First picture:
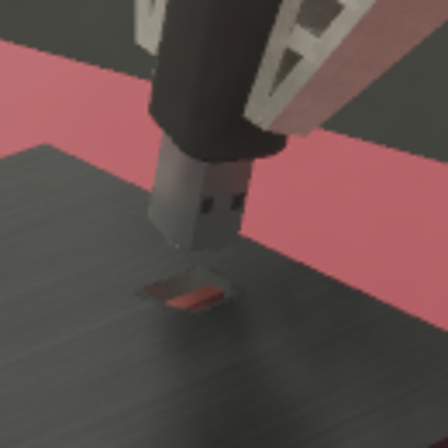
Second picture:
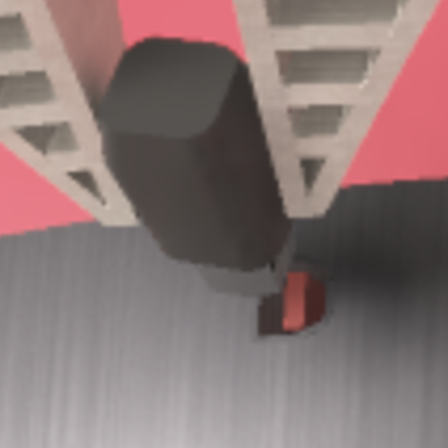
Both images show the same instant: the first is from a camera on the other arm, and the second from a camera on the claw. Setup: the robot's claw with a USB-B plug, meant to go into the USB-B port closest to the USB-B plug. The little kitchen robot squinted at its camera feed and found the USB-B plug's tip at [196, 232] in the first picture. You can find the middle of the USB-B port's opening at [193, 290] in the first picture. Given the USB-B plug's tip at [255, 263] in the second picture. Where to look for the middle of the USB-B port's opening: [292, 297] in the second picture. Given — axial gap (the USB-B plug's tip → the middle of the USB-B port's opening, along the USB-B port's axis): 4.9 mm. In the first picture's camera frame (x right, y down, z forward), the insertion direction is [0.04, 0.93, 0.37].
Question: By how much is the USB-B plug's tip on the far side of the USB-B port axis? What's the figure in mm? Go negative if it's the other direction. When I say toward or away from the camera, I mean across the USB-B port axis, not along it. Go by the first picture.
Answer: +3
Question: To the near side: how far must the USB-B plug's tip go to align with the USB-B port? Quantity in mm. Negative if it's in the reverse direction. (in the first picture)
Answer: +3
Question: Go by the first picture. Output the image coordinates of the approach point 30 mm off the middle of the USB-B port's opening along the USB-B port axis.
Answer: [186, 15]
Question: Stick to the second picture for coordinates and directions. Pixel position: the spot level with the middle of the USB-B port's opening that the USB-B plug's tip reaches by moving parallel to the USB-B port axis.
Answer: [273, 277]
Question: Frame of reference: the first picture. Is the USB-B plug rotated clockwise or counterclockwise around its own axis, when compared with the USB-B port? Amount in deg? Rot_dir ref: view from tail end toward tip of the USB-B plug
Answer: Clockwise, 12 degrees
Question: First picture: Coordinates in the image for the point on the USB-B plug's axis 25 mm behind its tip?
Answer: [237, 16]
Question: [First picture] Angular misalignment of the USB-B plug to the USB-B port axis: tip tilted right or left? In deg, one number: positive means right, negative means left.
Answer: -10
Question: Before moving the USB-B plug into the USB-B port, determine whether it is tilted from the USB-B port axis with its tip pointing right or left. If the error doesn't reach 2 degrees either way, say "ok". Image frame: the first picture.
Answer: Left
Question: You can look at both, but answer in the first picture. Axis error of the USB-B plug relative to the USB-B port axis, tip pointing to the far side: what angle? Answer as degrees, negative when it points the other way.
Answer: +5
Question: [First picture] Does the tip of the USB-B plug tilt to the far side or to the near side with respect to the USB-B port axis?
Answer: Far side
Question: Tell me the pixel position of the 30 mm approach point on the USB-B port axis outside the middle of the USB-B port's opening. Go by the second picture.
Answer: [165, 197]
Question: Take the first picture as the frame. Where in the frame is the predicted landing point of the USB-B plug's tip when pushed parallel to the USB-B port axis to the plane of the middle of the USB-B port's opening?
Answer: [197, 275]
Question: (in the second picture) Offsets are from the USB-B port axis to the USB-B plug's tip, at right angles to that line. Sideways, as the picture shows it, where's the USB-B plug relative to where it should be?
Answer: Too far left
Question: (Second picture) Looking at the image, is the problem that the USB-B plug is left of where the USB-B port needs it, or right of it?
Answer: It's left of it.
